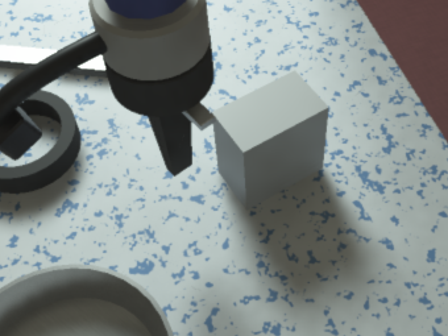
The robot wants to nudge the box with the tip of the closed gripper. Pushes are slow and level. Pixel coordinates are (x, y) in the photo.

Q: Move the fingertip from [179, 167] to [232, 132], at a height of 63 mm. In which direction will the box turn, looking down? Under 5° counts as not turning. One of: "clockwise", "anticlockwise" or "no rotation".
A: clockwise
